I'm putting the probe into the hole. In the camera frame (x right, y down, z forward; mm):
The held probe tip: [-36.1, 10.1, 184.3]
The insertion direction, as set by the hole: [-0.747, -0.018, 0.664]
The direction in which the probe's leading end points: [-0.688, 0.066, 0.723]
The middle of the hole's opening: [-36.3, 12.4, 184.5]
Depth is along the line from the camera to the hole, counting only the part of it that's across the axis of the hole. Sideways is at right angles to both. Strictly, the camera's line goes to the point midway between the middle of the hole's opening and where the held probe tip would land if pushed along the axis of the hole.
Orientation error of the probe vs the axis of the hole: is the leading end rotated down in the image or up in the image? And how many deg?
down, 4°

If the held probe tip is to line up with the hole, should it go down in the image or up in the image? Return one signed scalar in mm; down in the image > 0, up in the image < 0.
+2

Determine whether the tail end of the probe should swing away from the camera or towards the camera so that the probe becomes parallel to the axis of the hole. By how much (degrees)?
away, 5°
